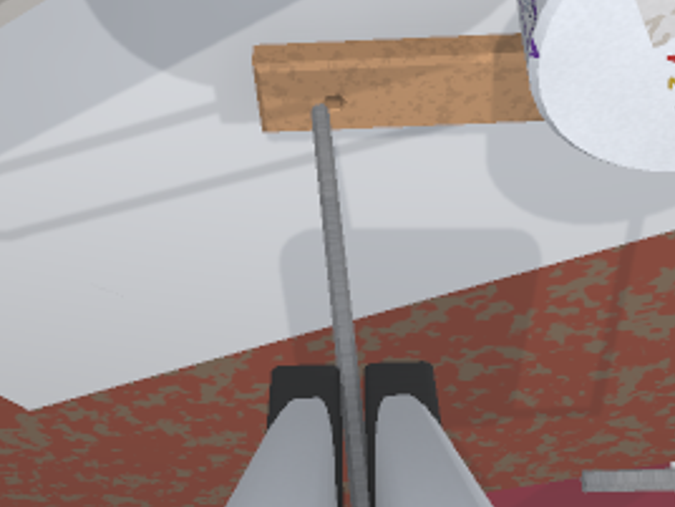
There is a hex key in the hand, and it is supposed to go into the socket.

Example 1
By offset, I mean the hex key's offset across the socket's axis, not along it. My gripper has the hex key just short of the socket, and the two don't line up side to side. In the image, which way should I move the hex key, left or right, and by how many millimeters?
Right, 2.4 mm
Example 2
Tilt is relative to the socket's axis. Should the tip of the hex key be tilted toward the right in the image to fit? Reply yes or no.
yes
